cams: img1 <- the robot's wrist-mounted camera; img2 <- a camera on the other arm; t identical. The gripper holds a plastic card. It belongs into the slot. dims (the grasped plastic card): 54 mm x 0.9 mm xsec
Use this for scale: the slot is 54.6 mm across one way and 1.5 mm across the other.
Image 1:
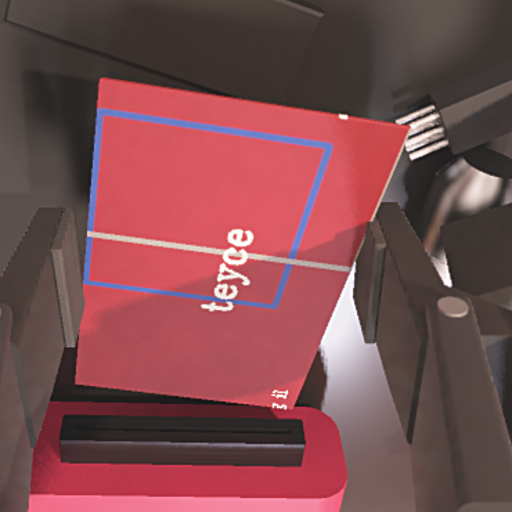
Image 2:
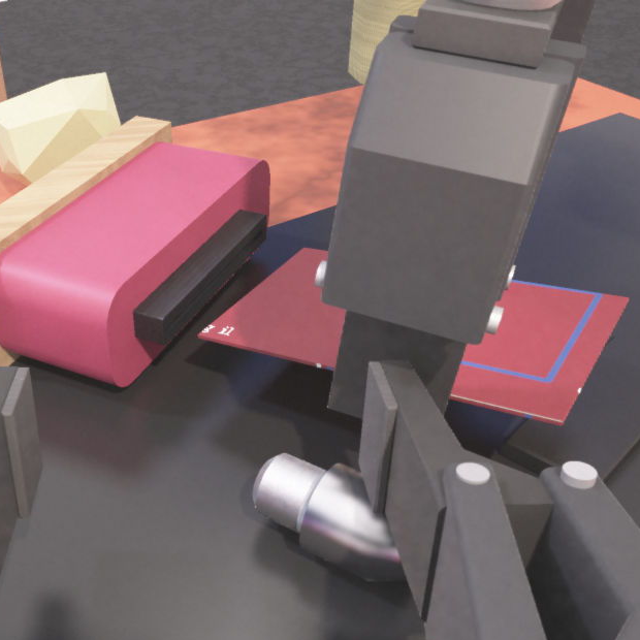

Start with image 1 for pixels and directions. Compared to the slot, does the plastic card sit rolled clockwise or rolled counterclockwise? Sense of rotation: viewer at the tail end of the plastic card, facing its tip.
clockwise
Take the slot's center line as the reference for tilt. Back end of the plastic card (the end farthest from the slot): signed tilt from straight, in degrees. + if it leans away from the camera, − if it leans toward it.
-7°
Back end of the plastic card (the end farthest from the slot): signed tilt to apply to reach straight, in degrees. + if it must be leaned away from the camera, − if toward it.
7°
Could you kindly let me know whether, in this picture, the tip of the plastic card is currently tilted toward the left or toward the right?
The tip is tilted toward the left.
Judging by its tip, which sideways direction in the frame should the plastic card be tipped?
Right
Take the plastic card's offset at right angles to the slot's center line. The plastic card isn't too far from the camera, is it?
Yes, it is.
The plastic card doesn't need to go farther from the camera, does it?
No, it doesn't.
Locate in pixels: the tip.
[185, 395]
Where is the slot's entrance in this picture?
[183, 429]
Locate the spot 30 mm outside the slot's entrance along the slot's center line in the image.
[187, 342]
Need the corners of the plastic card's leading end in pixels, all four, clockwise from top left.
[81, 382], [286, 406], [286, 409], [80, 385]
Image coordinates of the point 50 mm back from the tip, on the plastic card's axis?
[221, 252]
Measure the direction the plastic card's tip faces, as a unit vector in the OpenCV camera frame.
[-0.17, 0.72, 0.67]
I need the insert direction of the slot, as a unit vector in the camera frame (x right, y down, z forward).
[-0.05, 0.81, 0.58]
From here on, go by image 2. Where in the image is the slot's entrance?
[219, 275]
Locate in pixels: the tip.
[254, 289]
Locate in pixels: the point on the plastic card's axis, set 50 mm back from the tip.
[434, 323]
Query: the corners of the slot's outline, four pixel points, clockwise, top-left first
[260, 230], [260, 235], [172, 327], [171, 322]
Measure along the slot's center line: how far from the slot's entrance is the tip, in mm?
10.5 mm
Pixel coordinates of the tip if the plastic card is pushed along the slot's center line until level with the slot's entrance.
[219, 280]
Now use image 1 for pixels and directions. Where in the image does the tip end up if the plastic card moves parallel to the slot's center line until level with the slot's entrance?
[183, 424]
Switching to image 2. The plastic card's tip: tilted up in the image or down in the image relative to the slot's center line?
down
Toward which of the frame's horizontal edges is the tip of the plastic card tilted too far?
Toward the bottom edge
